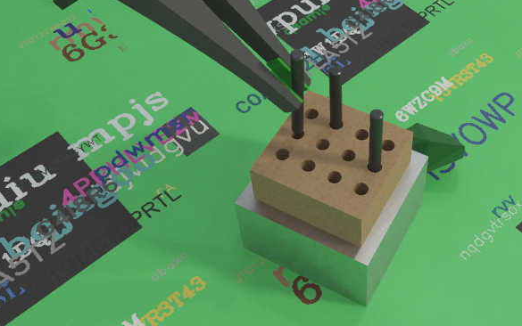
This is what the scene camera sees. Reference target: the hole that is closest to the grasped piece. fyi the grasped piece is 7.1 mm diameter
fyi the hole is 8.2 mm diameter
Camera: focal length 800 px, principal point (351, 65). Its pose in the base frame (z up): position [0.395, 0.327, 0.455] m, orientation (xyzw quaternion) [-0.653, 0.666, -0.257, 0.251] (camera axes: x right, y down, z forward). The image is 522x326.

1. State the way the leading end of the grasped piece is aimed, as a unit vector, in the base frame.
[0.14, 0.05, -0.99]

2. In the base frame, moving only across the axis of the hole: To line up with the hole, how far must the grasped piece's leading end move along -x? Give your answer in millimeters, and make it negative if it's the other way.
0

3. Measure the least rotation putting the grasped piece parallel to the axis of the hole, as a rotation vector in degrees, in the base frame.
[-3, 8, 0]

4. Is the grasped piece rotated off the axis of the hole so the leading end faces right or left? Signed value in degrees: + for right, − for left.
-2

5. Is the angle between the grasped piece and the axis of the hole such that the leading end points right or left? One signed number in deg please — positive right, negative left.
-2

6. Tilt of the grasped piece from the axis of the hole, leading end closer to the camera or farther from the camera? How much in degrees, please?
8° farther

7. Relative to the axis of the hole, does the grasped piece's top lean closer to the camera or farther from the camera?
closer
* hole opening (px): (297, 133)
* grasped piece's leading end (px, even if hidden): (297, 128)
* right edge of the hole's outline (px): (304, 133)
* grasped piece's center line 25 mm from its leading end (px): (297, 106)
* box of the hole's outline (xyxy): [290, 128, 304, 139]
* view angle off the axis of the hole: 37°
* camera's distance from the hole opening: 47.1 cm
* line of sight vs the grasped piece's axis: 30°
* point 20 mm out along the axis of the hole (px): (295, 112)
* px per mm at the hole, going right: 1.7

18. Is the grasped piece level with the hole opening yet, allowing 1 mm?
no
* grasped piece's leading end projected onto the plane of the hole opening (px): (297, 133)
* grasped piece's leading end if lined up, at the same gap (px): (296, 128)
